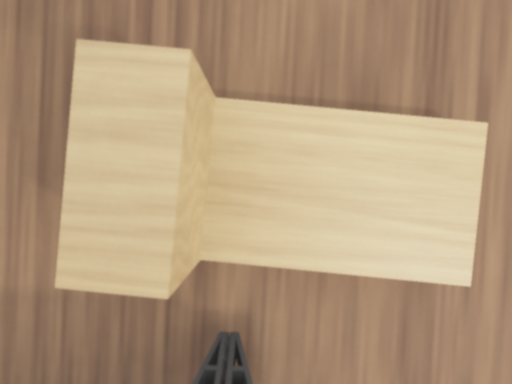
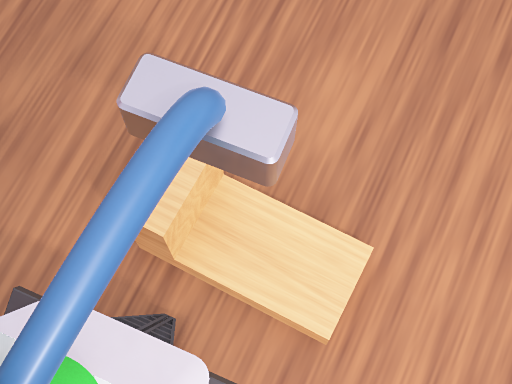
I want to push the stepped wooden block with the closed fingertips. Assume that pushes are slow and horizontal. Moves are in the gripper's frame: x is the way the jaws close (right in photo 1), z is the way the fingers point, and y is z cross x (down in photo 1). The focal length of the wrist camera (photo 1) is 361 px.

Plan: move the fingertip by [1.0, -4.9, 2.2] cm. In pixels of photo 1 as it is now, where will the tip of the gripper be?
[261, 188]

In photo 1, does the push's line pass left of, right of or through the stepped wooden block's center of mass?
Through it

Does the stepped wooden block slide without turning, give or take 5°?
Yes

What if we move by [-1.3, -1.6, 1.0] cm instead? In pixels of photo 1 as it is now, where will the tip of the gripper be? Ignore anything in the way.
[194, 285]
